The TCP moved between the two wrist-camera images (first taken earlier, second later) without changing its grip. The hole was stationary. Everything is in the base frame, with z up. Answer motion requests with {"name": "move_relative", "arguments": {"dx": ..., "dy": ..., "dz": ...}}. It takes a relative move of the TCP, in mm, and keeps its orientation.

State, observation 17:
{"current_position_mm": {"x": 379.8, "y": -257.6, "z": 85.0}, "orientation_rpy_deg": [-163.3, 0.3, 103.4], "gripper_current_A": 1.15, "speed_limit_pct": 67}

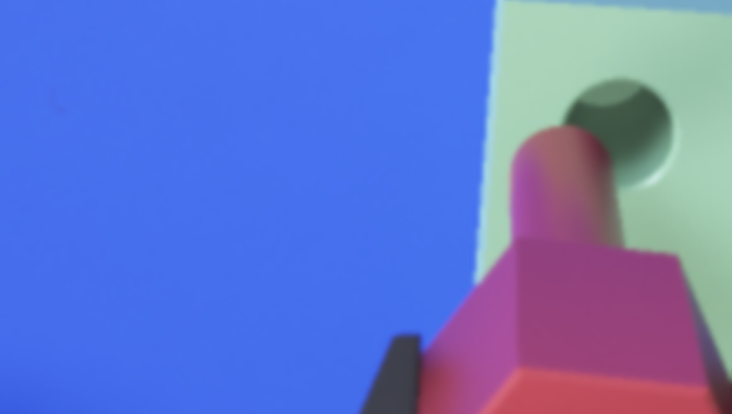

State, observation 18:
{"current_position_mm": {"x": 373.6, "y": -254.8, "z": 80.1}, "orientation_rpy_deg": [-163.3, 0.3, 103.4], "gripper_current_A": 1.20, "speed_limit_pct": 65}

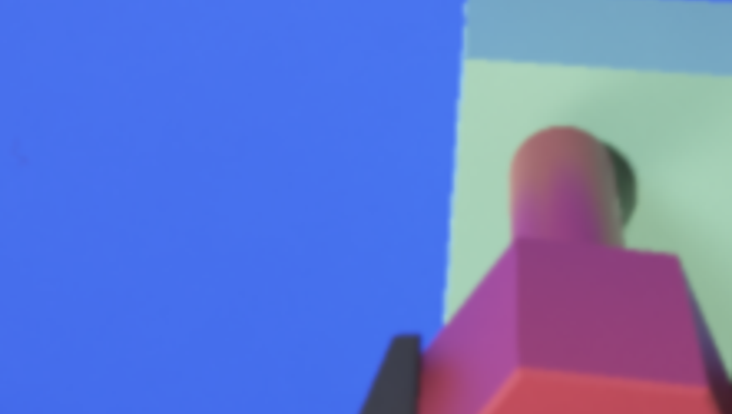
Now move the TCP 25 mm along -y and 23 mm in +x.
{"name": "move_relative", "arguments": {"dx": 23.0, "dy": -25.0, "dz": 0.0}}
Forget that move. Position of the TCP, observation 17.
{"x": 379.8, "y": -257.6, "z": 85.0}
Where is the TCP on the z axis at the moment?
80.1
